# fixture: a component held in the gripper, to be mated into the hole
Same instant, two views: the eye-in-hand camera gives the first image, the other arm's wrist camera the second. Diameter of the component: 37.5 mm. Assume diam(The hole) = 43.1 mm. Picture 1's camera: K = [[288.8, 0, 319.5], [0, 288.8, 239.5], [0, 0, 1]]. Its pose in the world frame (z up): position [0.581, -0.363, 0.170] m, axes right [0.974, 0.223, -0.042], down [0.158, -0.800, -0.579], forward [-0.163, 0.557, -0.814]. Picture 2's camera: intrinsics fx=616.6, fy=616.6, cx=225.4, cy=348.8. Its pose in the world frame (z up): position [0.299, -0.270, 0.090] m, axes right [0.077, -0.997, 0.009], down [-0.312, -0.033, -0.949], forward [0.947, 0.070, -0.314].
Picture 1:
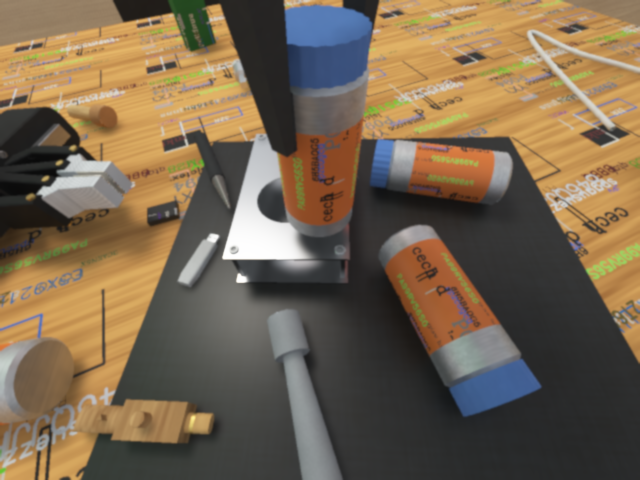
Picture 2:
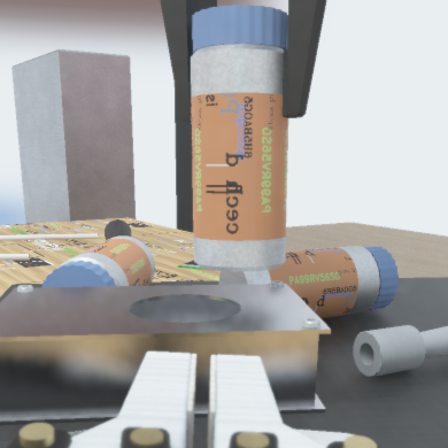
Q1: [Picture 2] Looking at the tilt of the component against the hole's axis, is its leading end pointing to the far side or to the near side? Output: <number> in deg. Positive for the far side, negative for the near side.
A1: -2.0
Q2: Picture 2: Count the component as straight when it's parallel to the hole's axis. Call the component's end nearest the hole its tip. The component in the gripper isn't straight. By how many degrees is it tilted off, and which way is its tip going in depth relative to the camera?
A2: 2.0°, tip toward the camera
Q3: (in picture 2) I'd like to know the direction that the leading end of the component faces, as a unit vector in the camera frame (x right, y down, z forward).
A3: [0.00, 0.96, 0.28]
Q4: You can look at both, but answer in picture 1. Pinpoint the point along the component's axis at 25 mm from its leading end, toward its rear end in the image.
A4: (318, 180)
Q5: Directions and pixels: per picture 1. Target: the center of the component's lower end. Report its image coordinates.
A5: (319, 213)
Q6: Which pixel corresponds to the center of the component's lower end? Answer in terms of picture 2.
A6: (239, 265)
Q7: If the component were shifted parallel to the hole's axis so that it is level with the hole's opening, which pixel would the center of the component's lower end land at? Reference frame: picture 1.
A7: (319, 225)
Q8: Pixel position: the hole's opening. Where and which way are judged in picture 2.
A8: (185, 307)
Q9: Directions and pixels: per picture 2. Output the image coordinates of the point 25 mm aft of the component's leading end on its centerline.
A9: (239, 203)
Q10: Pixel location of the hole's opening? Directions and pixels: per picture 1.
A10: (289, 197)
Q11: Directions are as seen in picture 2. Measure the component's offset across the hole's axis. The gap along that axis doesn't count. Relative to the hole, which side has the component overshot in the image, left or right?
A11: Right
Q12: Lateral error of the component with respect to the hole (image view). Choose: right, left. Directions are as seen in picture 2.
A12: Right
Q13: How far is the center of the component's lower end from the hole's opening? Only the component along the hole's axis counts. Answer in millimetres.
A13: 12 mm
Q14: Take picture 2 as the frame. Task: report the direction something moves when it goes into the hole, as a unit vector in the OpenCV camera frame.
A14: [-0.01, 0.95, 0.31]
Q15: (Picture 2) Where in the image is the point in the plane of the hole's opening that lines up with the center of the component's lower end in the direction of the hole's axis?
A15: (239, 293)
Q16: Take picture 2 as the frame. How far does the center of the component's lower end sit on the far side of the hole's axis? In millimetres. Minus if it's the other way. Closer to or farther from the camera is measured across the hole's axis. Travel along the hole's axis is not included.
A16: 23
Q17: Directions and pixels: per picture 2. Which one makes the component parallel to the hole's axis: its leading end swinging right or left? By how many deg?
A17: 0.7 degrees left
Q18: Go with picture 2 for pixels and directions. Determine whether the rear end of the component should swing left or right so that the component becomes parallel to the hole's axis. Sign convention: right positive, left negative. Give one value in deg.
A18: 0.7
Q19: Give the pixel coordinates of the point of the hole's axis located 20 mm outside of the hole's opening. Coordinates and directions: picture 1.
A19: (285, 174)
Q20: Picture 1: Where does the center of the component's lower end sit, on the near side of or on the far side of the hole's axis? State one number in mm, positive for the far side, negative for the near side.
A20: -27
